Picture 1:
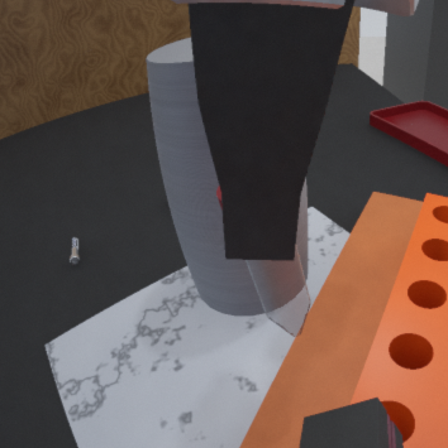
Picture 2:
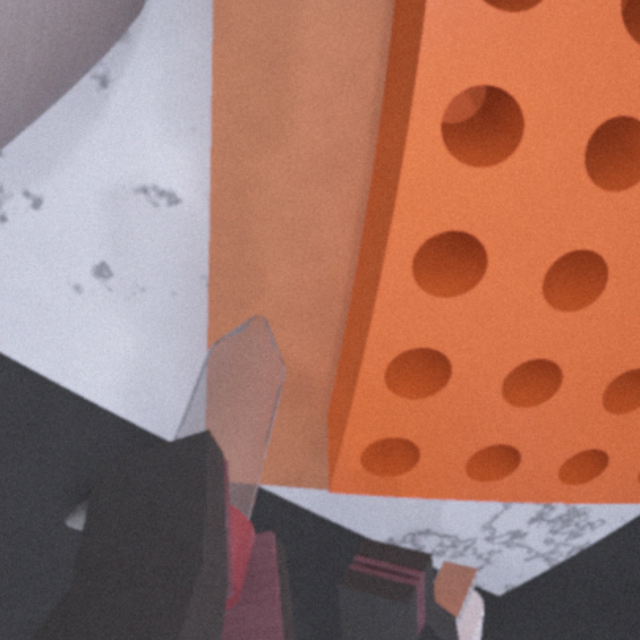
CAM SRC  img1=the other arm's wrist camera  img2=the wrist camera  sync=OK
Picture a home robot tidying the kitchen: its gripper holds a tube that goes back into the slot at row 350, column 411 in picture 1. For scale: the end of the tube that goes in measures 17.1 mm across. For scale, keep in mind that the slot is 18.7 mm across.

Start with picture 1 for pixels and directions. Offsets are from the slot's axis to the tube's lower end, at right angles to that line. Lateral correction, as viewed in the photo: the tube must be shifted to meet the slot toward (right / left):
Right
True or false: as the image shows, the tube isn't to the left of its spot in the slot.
False
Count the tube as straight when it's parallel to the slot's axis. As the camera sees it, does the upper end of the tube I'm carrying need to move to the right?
Yes
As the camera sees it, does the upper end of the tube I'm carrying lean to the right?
No
